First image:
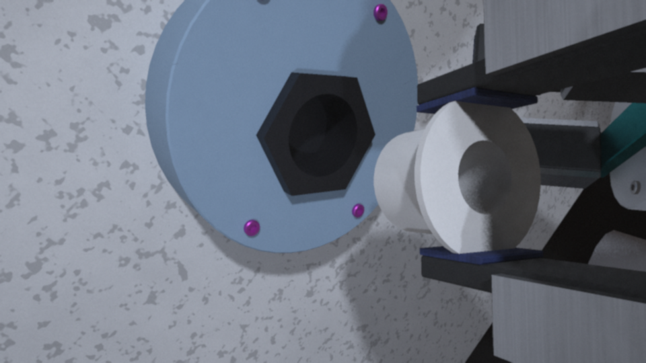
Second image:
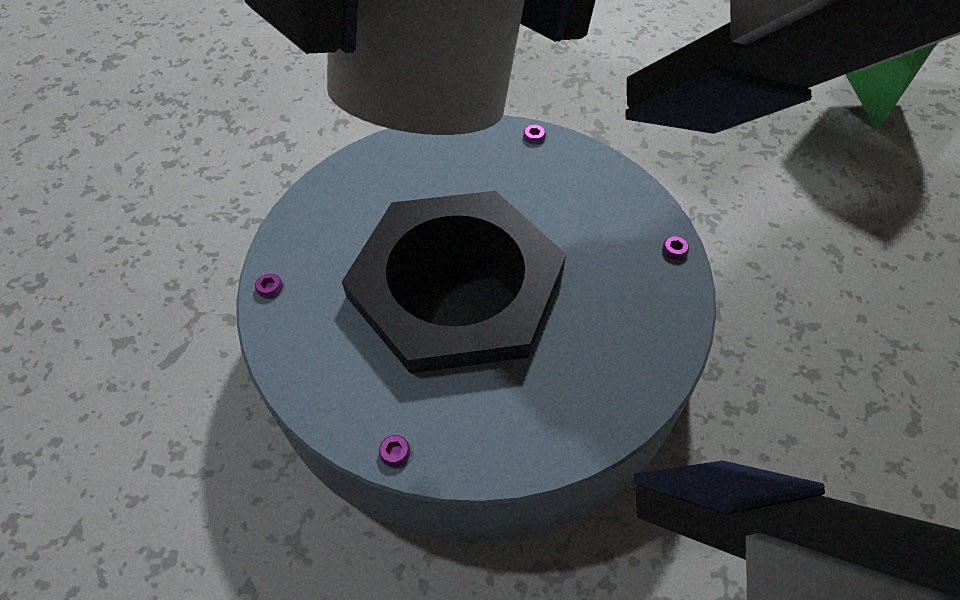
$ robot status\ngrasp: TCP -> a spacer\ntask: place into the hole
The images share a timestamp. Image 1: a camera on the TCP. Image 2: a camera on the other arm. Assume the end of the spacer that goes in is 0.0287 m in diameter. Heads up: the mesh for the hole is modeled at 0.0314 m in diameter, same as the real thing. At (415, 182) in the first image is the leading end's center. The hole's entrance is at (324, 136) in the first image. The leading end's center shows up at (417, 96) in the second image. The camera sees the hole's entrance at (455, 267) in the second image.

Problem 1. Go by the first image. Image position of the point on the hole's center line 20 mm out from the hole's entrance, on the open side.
(358, 146)
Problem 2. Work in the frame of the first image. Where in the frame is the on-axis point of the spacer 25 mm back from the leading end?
(484, 177)
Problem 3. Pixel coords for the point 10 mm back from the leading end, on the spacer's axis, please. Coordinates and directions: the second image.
(423, 33)
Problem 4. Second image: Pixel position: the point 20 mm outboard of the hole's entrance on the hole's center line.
(451, 206)
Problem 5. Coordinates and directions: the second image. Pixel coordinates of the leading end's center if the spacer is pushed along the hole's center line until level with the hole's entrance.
(435, 273)
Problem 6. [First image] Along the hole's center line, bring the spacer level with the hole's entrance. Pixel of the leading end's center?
(320, 148)
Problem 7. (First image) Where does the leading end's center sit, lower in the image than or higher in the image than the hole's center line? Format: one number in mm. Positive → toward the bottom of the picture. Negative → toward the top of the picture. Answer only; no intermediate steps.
4.7
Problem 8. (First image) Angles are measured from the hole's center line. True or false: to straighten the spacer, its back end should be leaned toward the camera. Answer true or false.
false
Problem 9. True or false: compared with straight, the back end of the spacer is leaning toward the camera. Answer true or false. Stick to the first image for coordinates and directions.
true
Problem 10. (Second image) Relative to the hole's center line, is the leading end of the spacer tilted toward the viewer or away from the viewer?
toward
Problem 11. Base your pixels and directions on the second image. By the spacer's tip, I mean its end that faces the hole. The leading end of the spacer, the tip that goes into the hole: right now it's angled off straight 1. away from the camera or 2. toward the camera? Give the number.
2
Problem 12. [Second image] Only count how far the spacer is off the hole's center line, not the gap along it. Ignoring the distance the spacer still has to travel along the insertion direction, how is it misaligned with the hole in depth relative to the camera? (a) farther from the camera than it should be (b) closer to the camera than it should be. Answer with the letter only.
b
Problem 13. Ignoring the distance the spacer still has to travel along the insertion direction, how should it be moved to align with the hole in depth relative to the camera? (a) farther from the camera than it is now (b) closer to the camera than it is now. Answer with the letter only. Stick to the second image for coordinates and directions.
a
